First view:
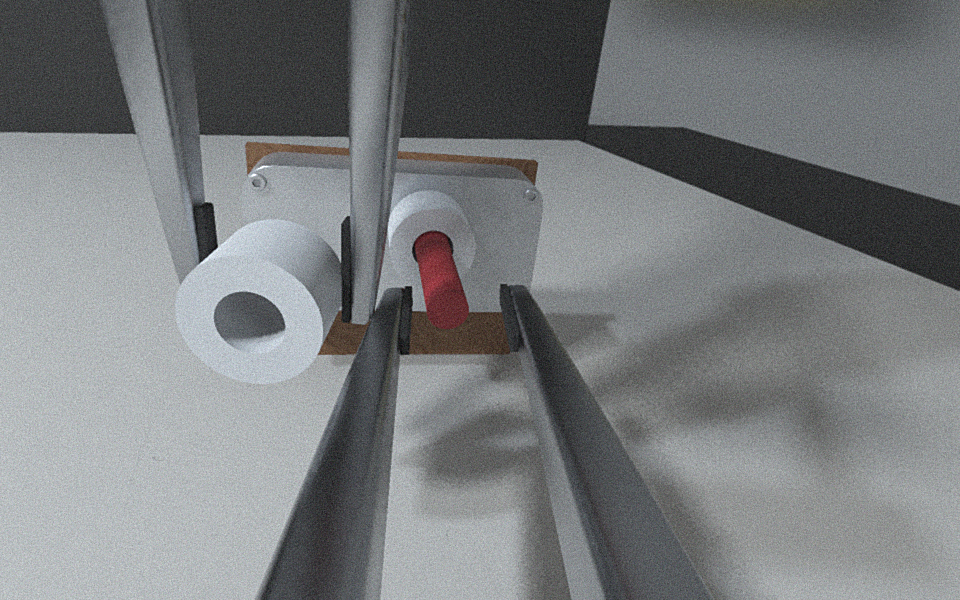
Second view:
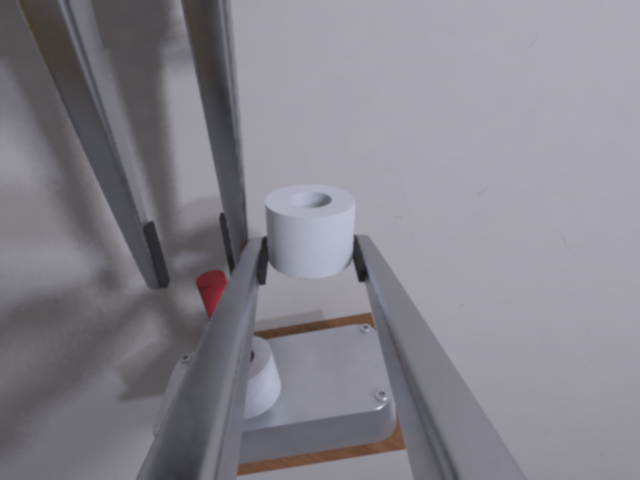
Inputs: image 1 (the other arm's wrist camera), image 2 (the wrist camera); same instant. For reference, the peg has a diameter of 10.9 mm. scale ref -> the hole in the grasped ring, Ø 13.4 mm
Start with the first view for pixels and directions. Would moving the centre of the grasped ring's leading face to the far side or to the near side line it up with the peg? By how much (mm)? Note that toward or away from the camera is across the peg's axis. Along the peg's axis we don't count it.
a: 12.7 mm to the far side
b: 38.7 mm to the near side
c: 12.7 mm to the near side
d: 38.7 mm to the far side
a
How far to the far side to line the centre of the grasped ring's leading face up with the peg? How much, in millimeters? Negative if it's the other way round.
12.7
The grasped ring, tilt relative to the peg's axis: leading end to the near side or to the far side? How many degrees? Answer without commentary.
0°
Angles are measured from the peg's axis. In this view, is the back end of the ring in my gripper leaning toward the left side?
Yes
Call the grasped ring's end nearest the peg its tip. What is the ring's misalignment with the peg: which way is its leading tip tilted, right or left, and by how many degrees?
Right, 10 degrees
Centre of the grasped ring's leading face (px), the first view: (283, 278)
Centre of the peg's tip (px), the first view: (448, 310)
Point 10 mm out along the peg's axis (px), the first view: (452, 330)
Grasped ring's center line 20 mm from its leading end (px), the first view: (250, 322)
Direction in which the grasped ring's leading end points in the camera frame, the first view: [0.01, -0.44, 0.90]
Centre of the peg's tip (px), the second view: (210, 277)
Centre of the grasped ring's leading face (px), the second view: (310, 256)
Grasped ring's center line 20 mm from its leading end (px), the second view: (310, 200)
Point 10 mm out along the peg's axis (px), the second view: (202, 254)
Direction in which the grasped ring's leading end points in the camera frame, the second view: [0.00, 0.89, 0.46]
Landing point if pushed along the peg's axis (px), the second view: (314, 277)
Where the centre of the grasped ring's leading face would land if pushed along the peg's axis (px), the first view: (288, 263)
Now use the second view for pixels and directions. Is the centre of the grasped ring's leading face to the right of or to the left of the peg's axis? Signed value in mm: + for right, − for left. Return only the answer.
35.1
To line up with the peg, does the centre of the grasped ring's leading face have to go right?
No
